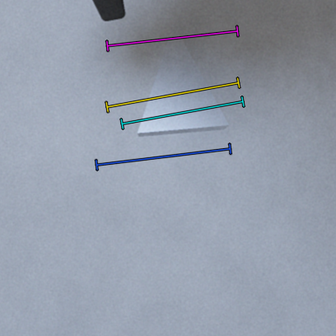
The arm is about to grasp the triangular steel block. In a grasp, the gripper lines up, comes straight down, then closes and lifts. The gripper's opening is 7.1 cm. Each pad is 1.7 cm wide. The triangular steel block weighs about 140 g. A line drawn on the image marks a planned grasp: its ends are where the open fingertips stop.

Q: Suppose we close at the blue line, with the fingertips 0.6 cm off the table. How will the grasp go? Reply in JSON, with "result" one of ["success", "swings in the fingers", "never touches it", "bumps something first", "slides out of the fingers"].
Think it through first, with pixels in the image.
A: Open fingertips: [96, 164] and [230, 148]
Way in: clear.
Between the pads: nothing. They close 0.3 cm to the side of it.
Answer: {"result": "never touches it"}
